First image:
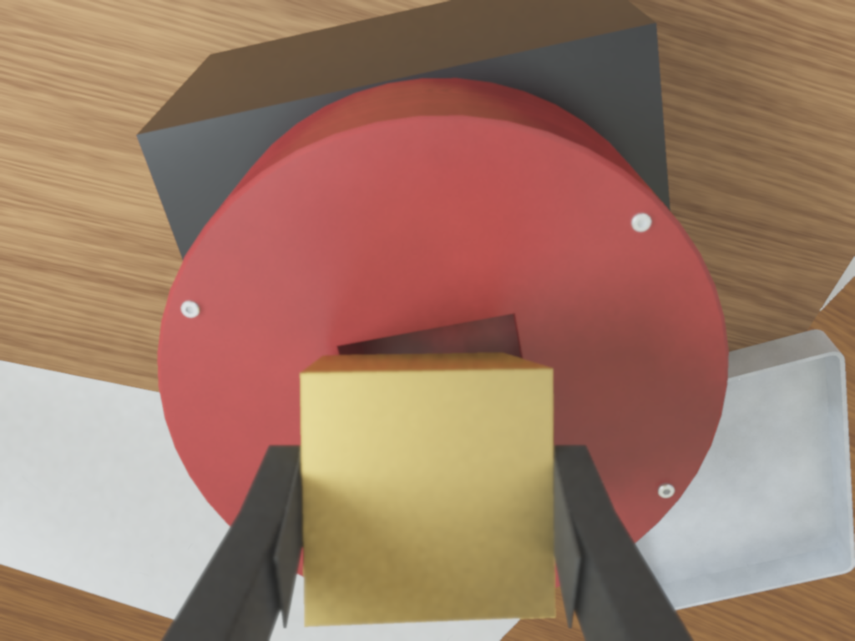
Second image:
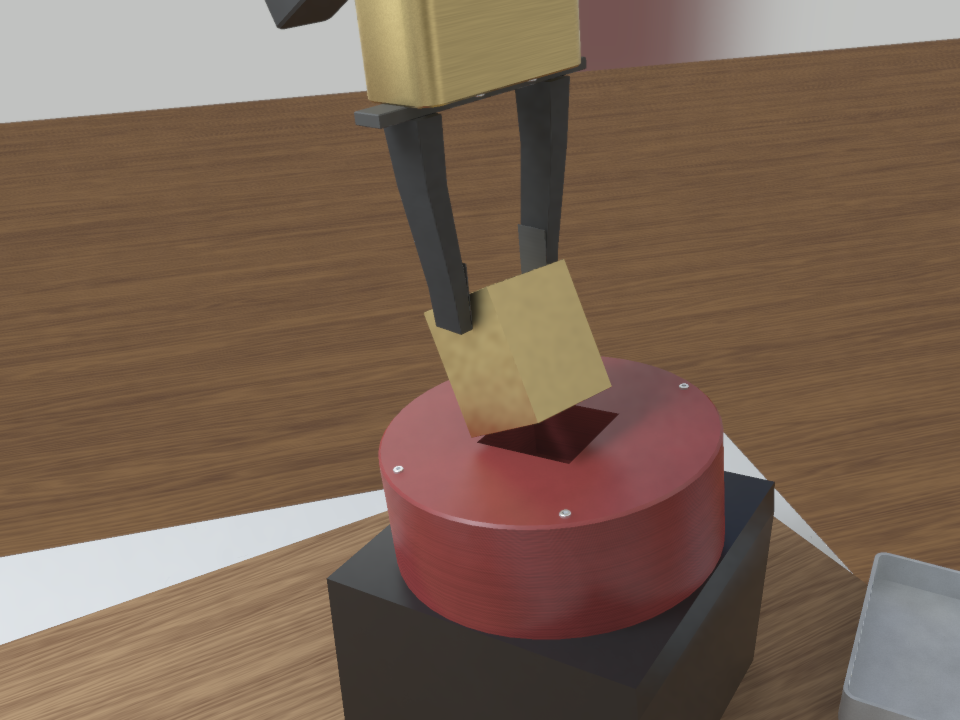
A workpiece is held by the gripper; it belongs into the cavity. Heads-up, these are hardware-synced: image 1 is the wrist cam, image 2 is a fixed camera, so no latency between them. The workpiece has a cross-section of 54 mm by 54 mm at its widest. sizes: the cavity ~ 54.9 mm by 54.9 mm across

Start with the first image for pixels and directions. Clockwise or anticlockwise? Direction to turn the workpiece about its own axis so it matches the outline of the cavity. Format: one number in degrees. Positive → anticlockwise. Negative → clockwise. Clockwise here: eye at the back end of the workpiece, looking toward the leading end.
12
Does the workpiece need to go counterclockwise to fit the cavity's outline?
Yes
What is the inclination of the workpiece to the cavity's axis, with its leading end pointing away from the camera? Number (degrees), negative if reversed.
26
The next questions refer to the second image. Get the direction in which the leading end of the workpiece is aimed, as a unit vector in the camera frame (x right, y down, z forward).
[0.36, 0.93, 0.04]
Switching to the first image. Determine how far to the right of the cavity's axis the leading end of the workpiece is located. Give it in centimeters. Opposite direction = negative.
-0.9
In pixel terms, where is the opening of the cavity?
x=442, y=405
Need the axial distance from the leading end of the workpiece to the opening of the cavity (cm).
1.4 cm
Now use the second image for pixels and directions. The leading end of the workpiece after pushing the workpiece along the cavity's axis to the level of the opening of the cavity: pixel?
x=543, y=437
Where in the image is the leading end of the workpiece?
x=541, y=412
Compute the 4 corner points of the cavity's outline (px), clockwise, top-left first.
x=476, y=442, x=530, y=396, x=619, y=413, x=569, y=464
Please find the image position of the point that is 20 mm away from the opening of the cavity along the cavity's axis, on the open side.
x=545, y=394
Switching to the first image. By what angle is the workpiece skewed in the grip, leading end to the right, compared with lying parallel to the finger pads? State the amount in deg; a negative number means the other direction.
-4
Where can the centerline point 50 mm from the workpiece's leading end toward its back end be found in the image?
x=424, y=478
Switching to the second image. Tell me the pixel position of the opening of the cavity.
x=548, y=428
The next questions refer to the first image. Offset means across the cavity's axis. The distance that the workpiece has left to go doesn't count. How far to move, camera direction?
4 mm toward the camera.
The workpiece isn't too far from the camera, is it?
Yes, it is.
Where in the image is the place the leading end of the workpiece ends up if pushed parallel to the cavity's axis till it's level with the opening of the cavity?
x=415, y=416
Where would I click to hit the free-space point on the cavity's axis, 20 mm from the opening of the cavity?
x=443, y=442
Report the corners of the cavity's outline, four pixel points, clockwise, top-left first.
x=336, y=345, x=514, y=313, x=541, y=460, x=378, y=487
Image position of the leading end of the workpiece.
x=414, y=443
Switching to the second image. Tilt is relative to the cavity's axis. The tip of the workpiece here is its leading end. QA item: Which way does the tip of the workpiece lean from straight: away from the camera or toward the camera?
The tip leans 21° toward the camera.
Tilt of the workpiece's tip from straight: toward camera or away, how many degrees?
Toward, 21°
